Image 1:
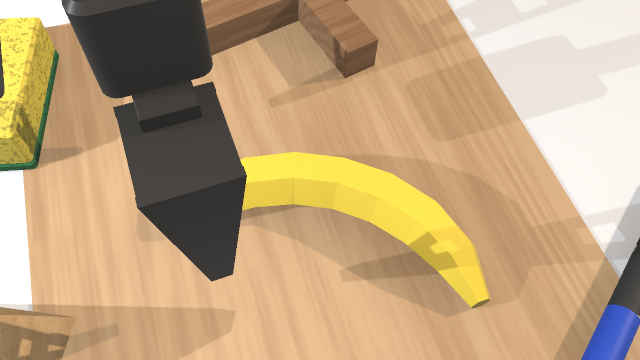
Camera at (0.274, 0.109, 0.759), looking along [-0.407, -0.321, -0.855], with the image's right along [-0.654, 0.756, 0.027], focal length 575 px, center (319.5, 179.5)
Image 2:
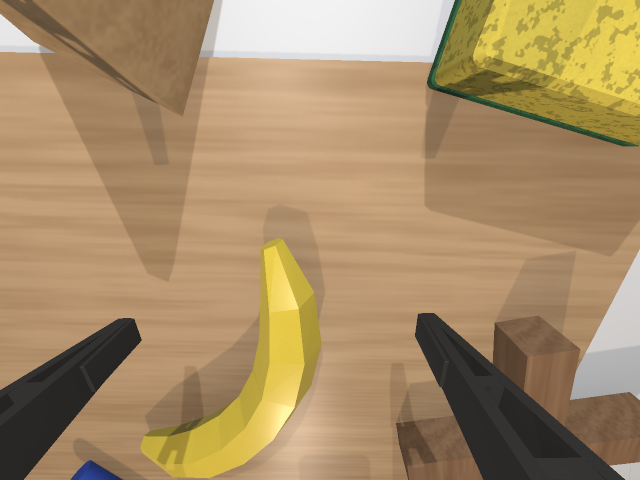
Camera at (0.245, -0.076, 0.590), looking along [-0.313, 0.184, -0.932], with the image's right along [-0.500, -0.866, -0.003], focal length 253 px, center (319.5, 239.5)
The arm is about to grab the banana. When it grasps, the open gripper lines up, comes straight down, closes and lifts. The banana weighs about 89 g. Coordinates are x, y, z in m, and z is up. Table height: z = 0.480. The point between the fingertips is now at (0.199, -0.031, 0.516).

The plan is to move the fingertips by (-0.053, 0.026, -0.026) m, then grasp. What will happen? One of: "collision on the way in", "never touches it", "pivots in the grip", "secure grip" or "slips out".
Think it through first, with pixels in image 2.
Open fingertips: (205, 384) and (391, 381)
Their height above the table: 0.010 m
Way in: clear.
The fingers overlap it by 0.017 m from their tips.
Width at the pads: 0.039 m
Once gripped, the pads press on it about 10° from head-on.
Weight: about 89 g
Center of mass: (248, 398), 0.021 m horizontally from the middle of where it's gripped
The pads can hold that.
Answer: secure grip

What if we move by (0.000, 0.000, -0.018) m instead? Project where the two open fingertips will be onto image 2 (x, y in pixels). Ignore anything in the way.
(166, 300) and (401, 296)

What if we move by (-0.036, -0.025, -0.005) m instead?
(256, 358) and (504, 355)

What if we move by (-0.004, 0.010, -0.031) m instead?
(172, 299) and (378, 296)
